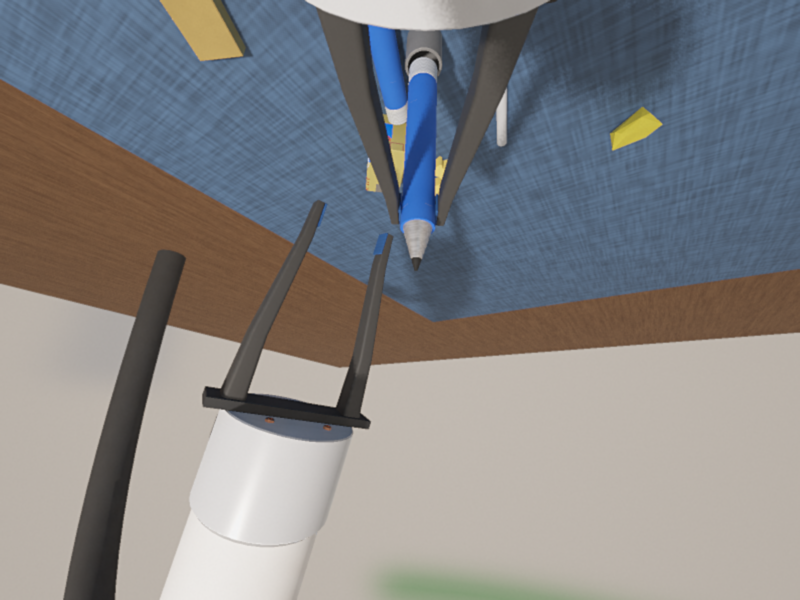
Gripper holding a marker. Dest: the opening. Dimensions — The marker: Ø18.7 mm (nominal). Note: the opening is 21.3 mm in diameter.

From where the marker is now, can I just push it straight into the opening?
Yes. It's lined up and straight, so guide it straight in.
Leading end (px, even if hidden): [423, 70]
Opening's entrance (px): [423, 66]
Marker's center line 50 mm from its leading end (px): [421, 126]
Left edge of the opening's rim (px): [407, 66]
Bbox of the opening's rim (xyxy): [407, 50, 439, 81]
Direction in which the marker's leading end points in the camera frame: [0.05, -0.93, 0.36]
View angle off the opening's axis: 35 deg
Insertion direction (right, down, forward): [0.05, -0.93, 0.36]
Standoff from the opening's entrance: 2.2 mm
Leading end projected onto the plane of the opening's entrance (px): [423, 68]
